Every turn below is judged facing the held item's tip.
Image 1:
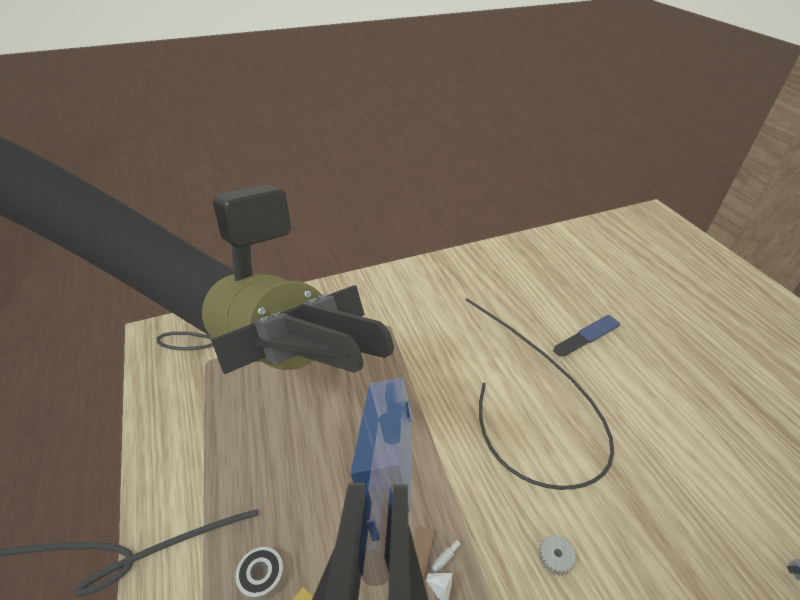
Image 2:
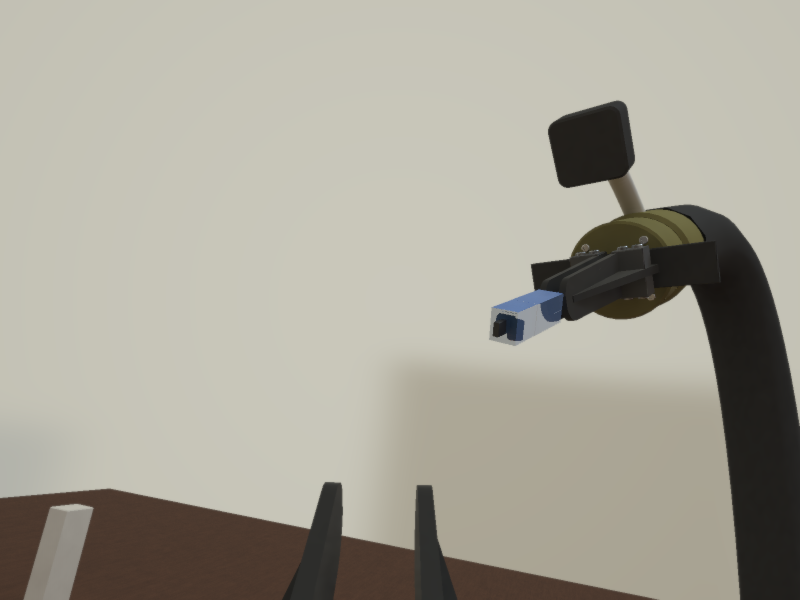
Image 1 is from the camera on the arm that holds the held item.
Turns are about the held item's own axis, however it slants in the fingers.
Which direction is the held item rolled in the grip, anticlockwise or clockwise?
clockwise
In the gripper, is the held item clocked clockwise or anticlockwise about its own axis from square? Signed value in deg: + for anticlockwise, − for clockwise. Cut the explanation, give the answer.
-14
